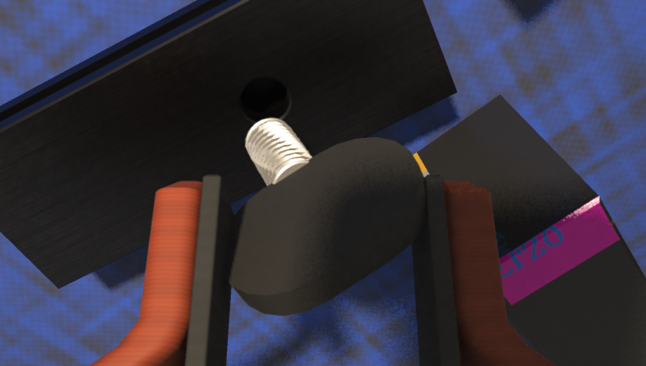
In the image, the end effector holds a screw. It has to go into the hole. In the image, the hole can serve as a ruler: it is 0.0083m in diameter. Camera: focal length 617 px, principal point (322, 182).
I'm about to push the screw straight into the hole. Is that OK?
Not yet. Swing the screw's back end 13° left and 3° to the near side, pivoting on its tip. Shift the screw 0.5 mm right and 2.9 mm to the near side. Then push it straight in.
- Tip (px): (268, 139)
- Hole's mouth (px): (265, 101)
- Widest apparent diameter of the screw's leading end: 48 px
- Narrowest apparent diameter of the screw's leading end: 40 px
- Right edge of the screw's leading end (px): (290, 132)
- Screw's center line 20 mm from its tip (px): (313, 206)
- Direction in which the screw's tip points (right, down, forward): [-0.37, -0.51, 0.78]
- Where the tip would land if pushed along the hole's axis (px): (264, 117)
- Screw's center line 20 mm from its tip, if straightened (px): (280, 208)
